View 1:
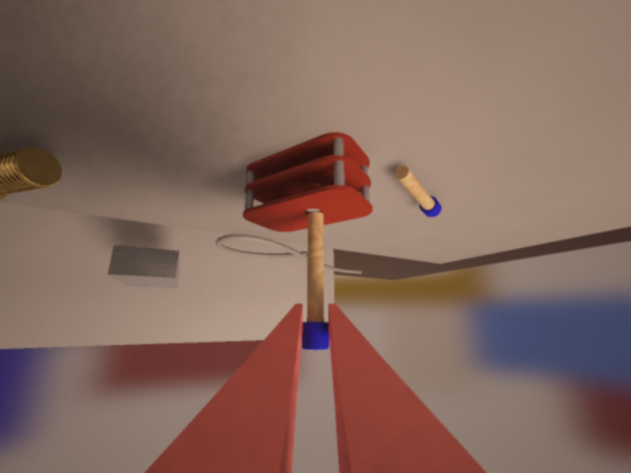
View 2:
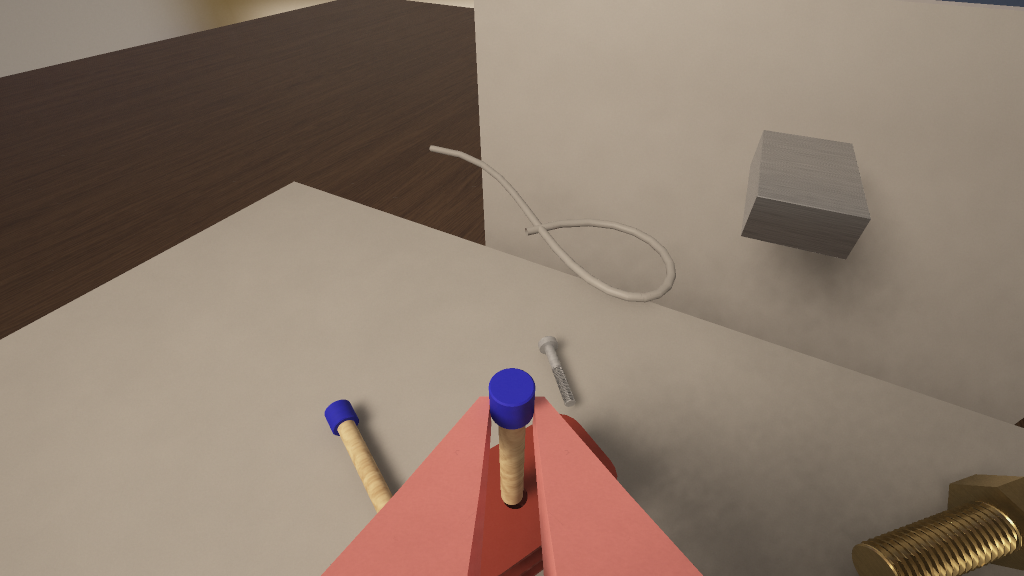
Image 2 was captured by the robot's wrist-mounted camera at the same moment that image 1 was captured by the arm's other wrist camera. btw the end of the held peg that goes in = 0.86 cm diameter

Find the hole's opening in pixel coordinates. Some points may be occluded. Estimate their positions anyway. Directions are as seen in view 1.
(313, 212)
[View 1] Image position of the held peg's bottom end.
(315, 214)
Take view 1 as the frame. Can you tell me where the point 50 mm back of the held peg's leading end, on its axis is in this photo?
(315, 307)
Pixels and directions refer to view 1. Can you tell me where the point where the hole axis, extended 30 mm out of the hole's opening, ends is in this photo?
(313, 265)
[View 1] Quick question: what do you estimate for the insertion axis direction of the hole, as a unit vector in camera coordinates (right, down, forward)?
[0.00, -0.96, 0.29]
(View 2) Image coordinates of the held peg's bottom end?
(512, 493)
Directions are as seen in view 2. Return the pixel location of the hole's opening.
(514, 496)
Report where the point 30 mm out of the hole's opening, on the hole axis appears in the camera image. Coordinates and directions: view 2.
(515, 457)
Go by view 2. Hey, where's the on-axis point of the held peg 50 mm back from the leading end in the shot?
(512, 422)
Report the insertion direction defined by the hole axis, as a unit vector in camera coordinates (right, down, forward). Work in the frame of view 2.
[0.00, 0.75, 0.67]
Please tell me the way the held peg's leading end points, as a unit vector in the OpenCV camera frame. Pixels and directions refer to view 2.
[0.00, 0.75, 0.67]
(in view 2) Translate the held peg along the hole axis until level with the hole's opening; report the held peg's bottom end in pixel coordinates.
(512, 495)
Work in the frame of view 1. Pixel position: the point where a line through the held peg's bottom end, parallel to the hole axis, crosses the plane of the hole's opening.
(315, 212)
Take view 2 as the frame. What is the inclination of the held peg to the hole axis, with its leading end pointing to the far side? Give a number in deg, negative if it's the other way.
0
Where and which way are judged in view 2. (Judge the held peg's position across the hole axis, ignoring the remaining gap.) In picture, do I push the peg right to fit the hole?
Yes
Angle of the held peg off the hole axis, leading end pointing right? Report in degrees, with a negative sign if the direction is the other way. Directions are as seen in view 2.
0
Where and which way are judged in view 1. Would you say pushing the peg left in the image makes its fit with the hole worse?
No
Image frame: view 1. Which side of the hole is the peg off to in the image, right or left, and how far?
Right, 1.2 mm
